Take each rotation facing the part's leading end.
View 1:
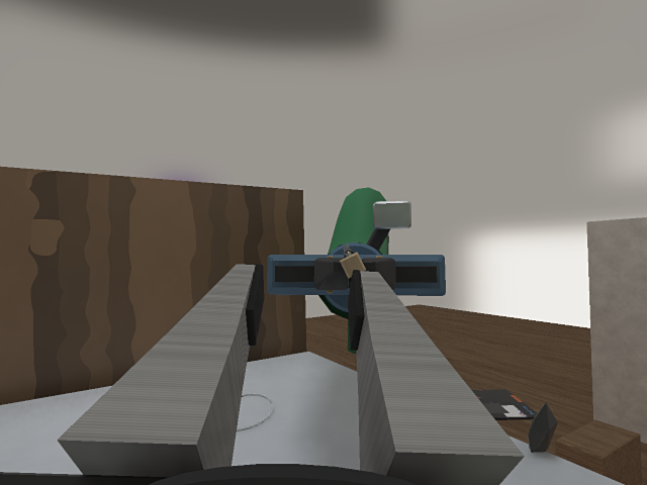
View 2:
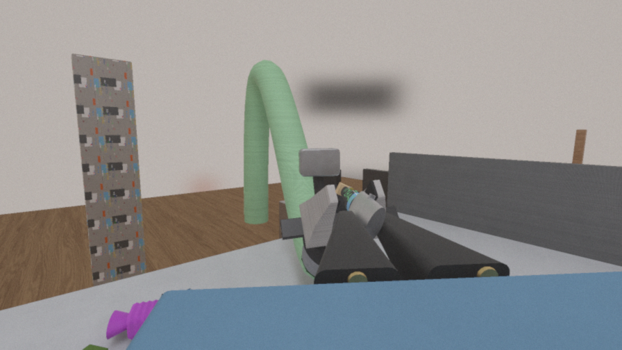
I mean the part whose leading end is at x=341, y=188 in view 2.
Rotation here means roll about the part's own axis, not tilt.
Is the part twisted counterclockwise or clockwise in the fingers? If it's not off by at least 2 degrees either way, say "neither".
counterclockwise

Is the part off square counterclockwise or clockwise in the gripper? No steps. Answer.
counterclockwise
